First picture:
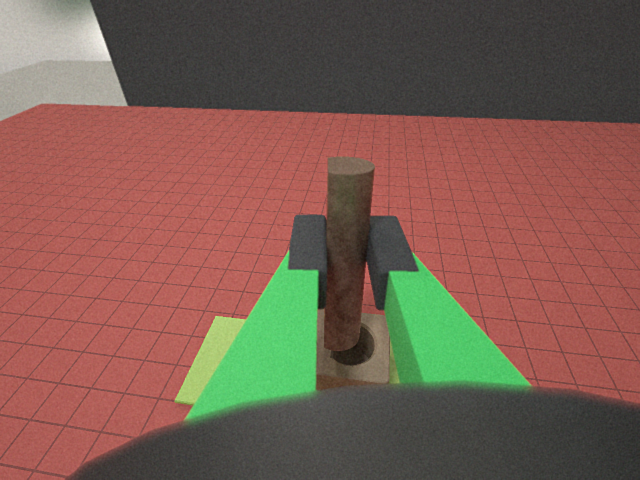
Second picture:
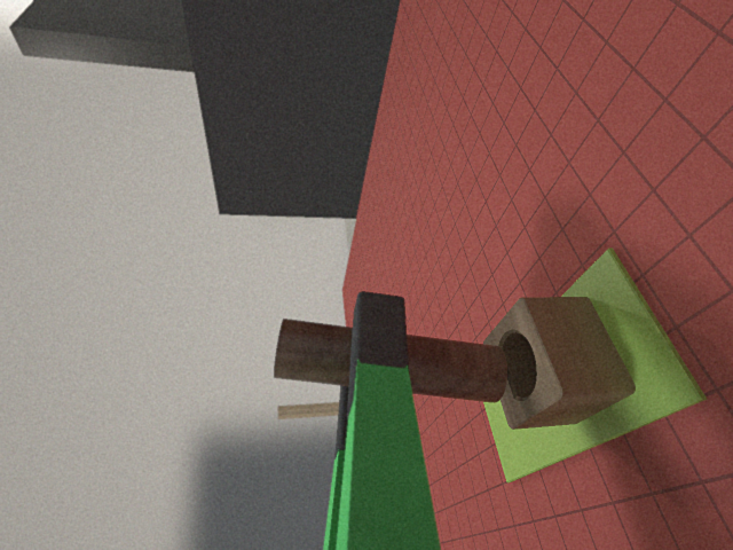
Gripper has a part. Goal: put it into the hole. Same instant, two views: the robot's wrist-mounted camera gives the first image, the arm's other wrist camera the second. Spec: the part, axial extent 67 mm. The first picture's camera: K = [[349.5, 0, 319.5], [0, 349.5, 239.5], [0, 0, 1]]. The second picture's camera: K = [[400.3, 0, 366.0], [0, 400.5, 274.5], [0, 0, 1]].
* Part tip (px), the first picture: (336, 333)
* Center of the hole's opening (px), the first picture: (350, 341)
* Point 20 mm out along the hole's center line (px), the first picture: (352, 308)
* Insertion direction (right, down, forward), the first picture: [0.02, 0.78, 0.63]
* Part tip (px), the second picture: (494, 373)
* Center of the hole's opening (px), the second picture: (515, 364)
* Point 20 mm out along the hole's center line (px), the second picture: (454, 367)
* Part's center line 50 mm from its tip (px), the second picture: (337, 354)
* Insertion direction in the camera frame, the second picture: [0.98, 0.00, 0.20]
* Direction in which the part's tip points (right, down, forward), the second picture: [0.98, 0.14, 0.10]
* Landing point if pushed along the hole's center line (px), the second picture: (508, 373)
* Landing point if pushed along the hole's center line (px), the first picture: (336, 341)
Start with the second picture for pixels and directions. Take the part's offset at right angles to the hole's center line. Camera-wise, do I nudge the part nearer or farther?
nearer
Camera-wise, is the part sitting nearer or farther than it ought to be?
farther
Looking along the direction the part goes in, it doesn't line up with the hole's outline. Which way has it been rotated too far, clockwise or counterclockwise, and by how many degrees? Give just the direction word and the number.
counterclockwise 9
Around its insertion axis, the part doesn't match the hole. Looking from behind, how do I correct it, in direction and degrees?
Clockwise by 9°
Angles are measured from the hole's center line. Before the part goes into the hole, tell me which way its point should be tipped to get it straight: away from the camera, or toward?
Away
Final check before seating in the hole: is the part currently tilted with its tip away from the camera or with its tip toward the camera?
It is tilted with its tip 3° toward the camera.
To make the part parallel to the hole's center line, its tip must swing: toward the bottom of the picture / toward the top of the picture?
Up
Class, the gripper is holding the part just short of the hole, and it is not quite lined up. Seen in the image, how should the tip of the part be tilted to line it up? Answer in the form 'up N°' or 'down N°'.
up 9°
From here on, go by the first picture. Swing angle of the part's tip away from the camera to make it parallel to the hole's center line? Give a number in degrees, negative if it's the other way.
10
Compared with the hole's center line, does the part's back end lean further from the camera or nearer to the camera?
Further
